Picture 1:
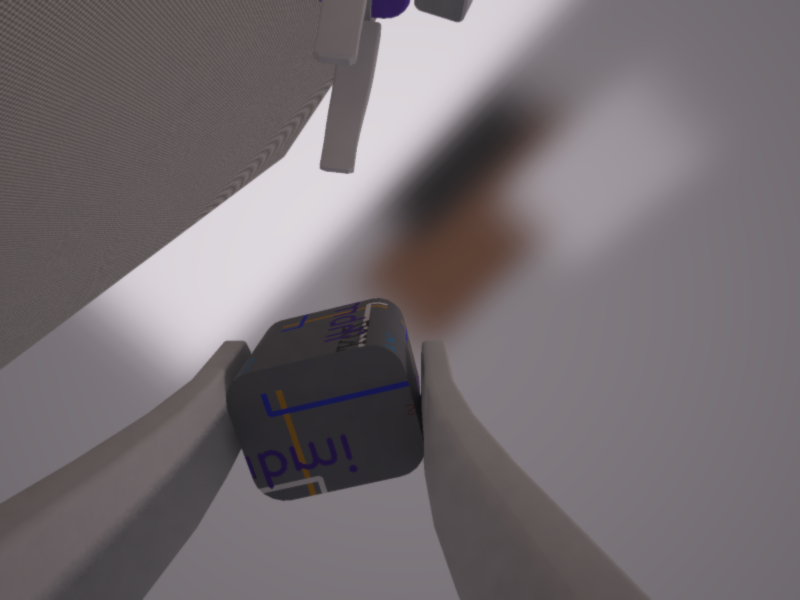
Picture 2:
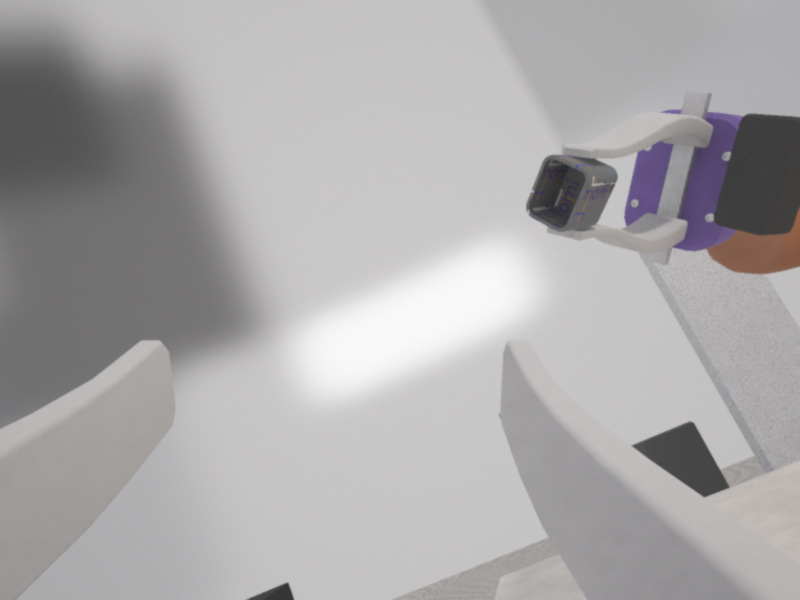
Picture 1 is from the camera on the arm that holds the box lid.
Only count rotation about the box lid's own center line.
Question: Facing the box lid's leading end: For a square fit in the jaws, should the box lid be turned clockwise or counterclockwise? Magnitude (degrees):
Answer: counterclockwise, 14°

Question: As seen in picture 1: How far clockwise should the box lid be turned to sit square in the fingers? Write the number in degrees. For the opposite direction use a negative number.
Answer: 14
